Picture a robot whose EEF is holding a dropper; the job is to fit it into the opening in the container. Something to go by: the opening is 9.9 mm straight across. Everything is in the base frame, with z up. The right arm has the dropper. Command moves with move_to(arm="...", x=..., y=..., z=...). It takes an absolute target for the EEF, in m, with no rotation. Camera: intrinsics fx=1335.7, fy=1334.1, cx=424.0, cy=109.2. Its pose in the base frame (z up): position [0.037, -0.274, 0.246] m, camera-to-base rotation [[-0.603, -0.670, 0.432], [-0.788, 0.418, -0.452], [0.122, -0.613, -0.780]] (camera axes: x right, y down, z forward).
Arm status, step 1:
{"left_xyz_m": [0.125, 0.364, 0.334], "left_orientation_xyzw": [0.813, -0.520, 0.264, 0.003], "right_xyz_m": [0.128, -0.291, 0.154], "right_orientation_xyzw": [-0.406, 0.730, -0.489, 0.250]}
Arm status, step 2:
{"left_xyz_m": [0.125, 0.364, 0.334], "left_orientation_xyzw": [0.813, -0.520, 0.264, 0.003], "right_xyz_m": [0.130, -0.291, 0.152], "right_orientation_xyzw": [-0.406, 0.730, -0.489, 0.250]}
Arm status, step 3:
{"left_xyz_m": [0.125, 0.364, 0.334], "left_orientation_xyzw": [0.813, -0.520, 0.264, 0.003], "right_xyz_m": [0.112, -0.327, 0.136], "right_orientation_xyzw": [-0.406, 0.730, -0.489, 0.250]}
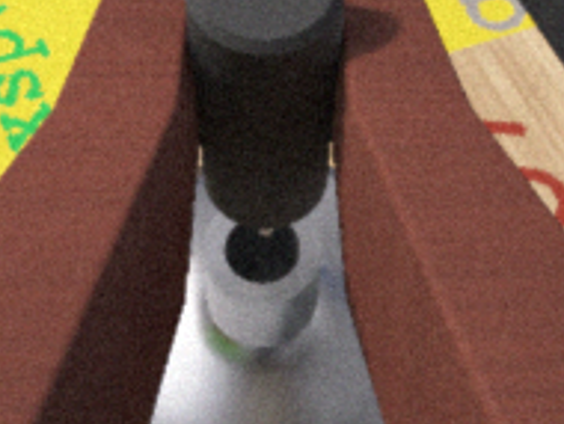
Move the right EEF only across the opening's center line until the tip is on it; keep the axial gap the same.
move_to(arm="right", x=0.112, y=-0.327, z=0.136)

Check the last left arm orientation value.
[0.813, -0.520, 0.264, 0.003]
